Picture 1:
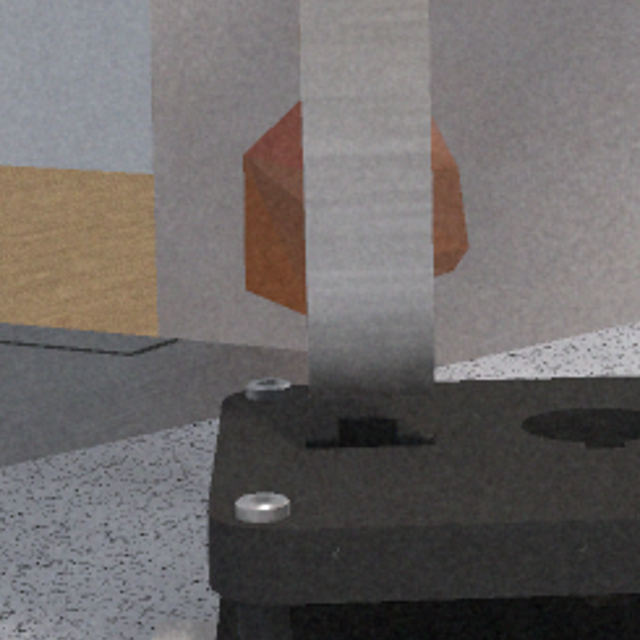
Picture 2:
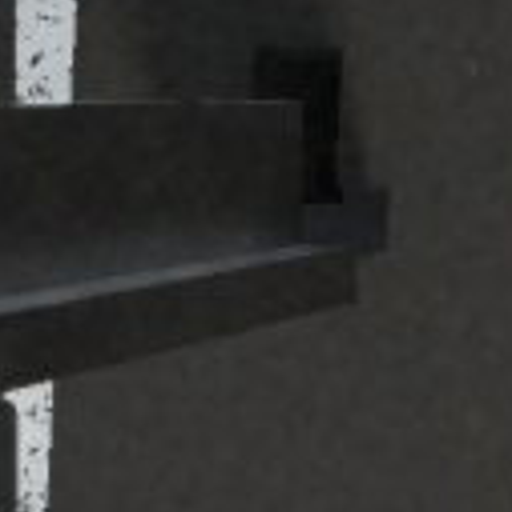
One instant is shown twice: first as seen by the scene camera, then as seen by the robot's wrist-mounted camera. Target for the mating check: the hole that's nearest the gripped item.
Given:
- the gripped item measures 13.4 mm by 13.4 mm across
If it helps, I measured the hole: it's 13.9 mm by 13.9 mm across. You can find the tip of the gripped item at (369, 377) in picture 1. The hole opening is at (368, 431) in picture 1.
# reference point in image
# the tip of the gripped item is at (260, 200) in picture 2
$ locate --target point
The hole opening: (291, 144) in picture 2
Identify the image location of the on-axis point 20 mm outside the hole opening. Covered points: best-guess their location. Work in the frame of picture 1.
(365, 255)

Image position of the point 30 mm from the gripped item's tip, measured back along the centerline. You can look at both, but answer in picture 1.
(363, 110)

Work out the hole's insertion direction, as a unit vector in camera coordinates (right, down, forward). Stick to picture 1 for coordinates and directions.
[0.01, 0.99, 0.10]

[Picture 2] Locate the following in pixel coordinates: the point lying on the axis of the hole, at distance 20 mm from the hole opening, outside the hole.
(200, 118)

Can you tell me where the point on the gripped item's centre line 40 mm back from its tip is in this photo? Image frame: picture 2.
(33, 227)

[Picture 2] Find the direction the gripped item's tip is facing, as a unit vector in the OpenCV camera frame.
[0.38, 0.09, 0.92]

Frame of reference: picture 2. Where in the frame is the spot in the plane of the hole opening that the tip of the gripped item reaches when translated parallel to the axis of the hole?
(290, 206)

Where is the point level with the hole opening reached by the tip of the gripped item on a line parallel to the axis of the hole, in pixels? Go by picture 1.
(370, 440)

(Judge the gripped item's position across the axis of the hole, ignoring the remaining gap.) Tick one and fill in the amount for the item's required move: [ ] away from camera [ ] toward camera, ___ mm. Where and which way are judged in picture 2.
Away from camera, 1.0 mm

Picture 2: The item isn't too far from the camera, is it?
No, it isn't.

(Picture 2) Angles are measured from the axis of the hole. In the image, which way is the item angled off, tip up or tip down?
Tip up

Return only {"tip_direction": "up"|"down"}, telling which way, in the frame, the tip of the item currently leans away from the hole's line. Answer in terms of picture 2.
{"tip_direction": "up"}

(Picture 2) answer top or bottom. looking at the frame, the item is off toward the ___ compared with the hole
bottom

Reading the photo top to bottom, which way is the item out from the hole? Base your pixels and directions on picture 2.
Toward the bottom
